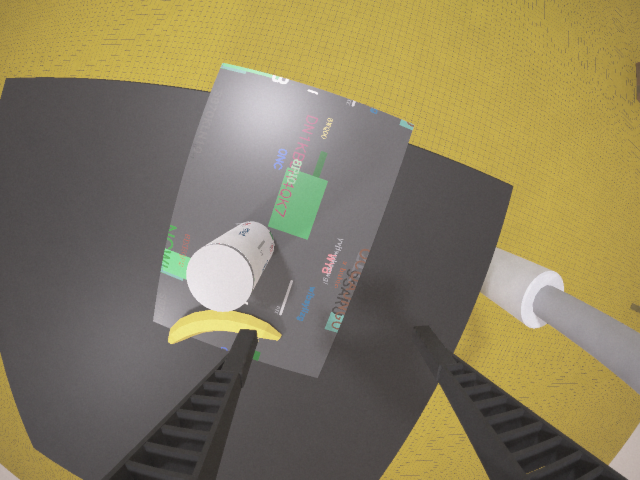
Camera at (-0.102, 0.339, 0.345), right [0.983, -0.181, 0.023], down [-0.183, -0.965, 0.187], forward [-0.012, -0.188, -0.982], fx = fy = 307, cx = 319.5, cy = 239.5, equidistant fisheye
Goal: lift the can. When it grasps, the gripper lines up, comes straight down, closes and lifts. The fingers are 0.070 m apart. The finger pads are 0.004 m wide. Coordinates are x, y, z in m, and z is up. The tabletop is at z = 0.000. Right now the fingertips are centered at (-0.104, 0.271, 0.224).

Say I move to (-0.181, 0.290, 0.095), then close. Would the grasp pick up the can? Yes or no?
Yes

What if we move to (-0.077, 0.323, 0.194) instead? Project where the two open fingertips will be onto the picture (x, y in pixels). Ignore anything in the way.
(298, 205) and (434, 206)

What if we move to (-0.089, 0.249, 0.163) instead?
(305, 317) and (409, 314)

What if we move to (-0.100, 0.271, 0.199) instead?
(273, 311) and (405, 308)

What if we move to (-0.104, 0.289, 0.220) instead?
(249, 297) and (406, 295)
